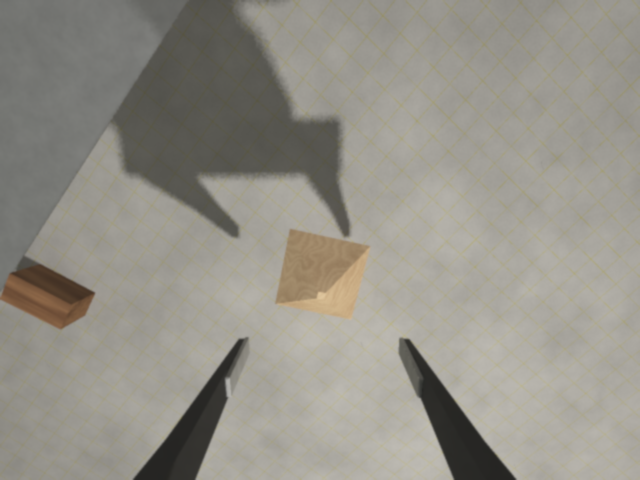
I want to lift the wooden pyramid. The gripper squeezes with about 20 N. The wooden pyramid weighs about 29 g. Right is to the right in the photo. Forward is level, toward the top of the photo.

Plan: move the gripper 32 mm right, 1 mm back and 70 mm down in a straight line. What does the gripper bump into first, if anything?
The wooden pyramid
